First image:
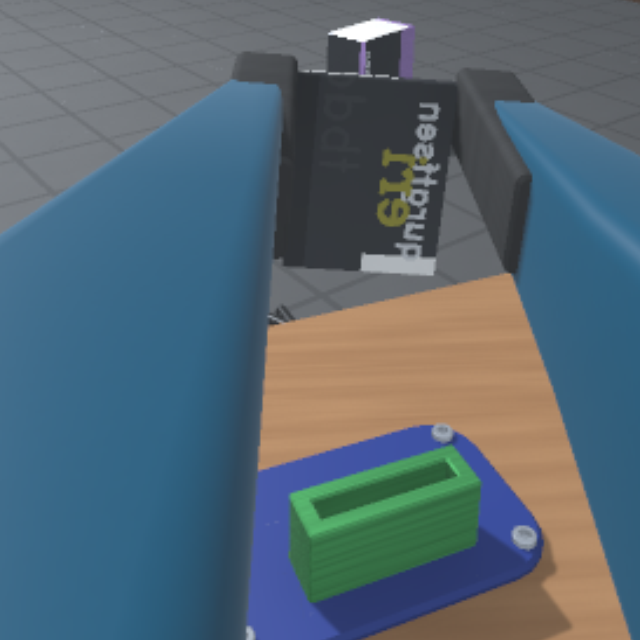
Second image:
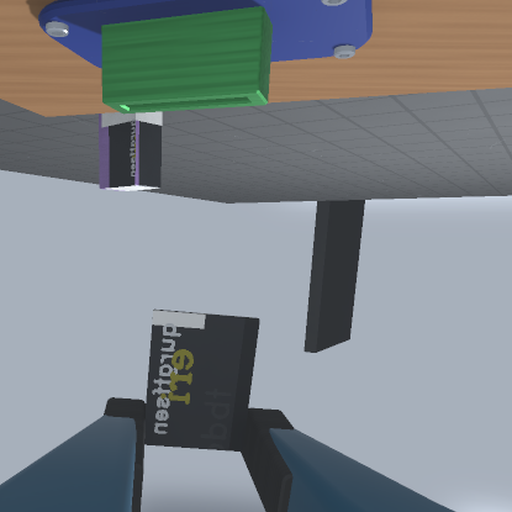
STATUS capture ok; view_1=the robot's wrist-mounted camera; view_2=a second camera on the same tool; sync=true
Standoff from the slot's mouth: 42 mm
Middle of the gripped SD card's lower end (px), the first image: (357, 268)
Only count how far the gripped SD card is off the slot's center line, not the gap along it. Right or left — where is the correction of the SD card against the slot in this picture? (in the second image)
Left
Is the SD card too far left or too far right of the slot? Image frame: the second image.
right
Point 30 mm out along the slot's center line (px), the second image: (180, 257)
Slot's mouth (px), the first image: (386, 486)
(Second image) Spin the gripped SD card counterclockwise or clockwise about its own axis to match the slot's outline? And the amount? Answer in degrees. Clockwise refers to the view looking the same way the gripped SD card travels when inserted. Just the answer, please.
Counterclockwise, 22°
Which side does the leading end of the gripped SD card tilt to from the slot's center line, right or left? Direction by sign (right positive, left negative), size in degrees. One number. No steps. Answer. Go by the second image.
4
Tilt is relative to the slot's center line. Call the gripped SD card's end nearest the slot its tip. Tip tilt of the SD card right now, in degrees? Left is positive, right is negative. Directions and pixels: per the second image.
-4°
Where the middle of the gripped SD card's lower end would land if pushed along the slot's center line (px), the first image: (350, 484)
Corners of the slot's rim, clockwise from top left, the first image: (312, 500), (446, 458), (458, 474), (321, 517)
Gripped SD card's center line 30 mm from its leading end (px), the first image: (376, 90)
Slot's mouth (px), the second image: (184, 104)
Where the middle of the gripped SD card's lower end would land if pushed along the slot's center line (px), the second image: (214, 105)
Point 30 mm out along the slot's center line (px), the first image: (393, 336)
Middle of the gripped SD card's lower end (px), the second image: (206, 314)
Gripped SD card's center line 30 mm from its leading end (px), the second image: (193, 439)
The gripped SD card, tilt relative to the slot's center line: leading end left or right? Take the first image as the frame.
Left
